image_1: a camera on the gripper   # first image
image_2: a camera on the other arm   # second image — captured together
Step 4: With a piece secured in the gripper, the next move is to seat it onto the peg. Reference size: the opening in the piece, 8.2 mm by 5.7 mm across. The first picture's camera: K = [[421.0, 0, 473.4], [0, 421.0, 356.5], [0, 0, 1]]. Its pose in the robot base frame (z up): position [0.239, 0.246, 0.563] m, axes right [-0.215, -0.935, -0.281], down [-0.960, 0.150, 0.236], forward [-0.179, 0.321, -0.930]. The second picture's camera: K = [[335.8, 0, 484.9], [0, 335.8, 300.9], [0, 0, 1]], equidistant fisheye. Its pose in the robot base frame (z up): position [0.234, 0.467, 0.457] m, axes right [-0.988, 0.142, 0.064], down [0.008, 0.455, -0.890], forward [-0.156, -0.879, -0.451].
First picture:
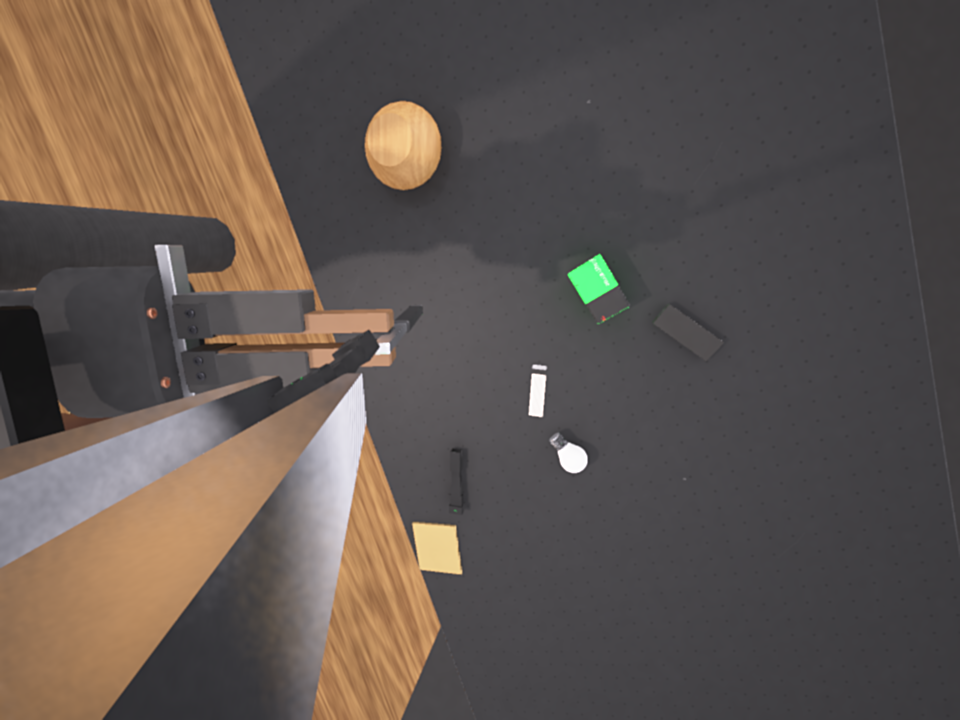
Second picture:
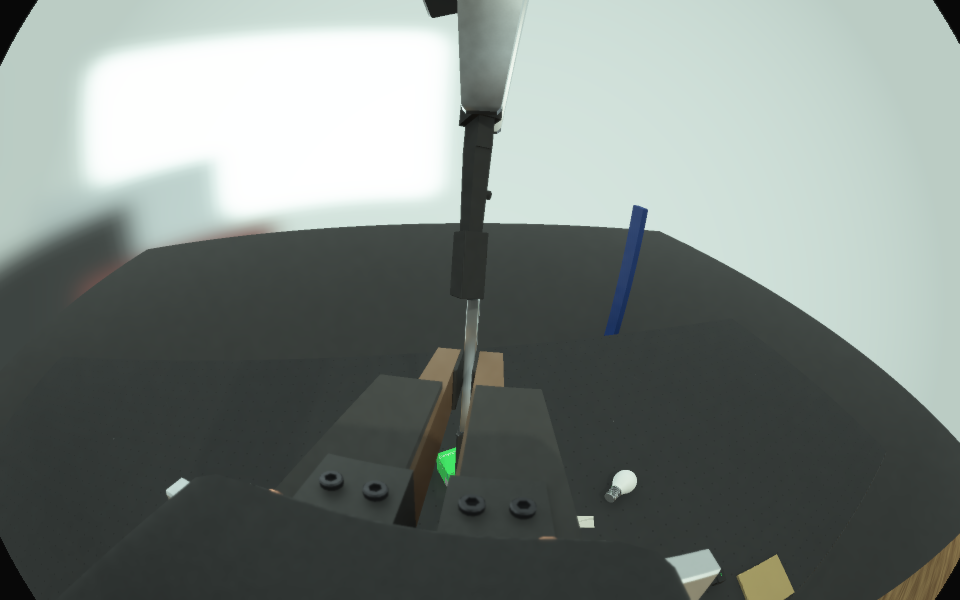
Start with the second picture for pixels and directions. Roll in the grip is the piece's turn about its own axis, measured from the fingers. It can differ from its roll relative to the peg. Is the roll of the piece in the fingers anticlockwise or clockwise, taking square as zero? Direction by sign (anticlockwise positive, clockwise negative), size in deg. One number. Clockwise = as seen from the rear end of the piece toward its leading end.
27.6
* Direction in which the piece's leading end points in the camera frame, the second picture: [-0.07, 0.99, 0.12]
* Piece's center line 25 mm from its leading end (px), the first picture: [351, 357]
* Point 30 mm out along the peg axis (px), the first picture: [365, 366]
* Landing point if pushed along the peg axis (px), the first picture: [363, 344]
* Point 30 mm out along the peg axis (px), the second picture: [479, 221]
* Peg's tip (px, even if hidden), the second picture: [474, 295]
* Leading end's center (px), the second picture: [466, 297]
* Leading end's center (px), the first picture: [363, 344]
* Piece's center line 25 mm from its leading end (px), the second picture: [470, 231]

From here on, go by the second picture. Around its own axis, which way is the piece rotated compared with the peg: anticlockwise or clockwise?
Anticlockwise

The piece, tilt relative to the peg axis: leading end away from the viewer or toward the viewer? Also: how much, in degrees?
2.0° toward

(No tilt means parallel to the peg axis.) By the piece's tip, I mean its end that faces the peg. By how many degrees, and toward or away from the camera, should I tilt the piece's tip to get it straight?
2.0 degrees, away from the camera.
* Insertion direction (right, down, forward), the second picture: [-0.07, 0.98, 0.16]

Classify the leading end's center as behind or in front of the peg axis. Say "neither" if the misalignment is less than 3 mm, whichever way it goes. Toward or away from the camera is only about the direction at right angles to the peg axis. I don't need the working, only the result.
In front

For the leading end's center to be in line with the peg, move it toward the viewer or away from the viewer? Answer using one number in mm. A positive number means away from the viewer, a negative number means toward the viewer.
7
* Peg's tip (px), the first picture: [380, 349]
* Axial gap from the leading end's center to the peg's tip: 0 mm

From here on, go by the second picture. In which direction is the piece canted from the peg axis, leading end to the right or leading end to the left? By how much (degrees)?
0.1° left
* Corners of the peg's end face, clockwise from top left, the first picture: [373, 345], [387, 345], [388, 353], [373, 353]
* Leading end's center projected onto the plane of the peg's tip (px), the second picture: [466, 298]

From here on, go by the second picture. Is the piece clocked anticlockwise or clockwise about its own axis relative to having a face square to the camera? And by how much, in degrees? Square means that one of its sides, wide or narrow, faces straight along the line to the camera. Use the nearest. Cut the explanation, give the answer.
22.9° anticlockwise

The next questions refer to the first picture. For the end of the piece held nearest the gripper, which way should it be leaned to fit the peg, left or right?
left

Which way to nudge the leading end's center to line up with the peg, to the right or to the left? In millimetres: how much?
7 mm right
